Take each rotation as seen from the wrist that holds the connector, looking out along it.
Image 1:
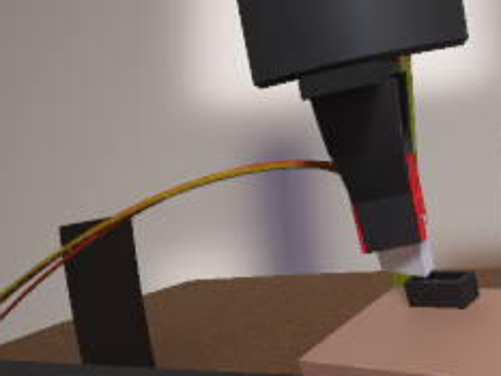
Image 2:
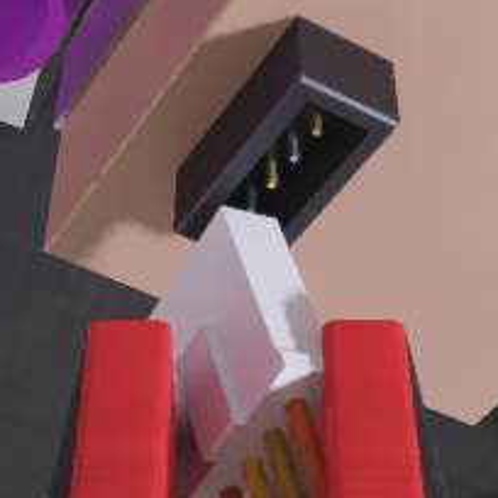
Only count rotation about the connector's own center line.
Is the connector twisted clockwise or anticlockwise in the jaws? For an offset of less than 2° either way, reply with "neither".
clockwise
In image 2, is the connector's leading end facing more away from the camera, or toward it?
away
